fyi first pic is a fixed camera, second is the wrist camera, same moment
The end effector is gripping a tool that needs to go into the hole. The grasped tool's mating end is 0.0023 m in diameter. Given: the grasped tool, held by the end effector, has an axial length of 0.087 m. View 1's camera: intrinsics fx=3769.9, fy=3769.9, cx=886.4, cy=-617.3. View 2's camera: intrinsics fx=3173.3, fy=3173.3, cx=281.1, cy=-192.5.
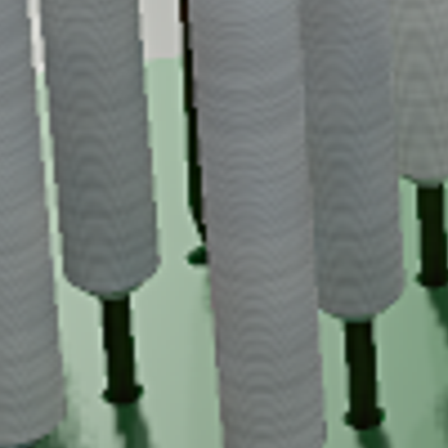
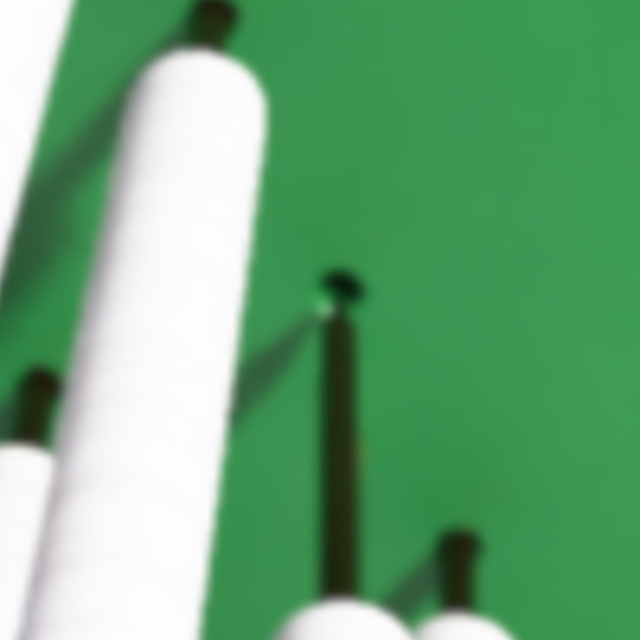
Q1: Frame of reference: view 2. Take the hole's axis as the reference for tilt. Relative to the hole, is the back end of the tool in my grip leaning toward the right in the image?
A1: Yes
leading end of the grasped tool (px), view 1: [205, 245]
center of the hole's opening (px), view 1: [207, 256]
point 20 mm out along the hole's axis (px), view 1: [189, 37]
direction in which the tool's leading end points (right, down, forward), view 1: [-0.01, 0.96, 0.30]
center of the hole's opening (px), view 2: [339, 293]
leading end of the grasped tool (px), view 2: [338, 301]
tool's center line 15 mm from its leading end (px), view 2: [339, 450]
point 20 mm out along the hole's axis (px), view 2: [323, 497]
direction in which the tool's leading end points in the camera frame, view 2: [0.01, -0.39, 0.92]
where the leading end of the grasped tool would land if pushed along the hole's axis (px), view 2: [338, 292]
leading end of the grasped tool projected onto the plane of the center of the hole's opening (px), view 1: [206, 256]
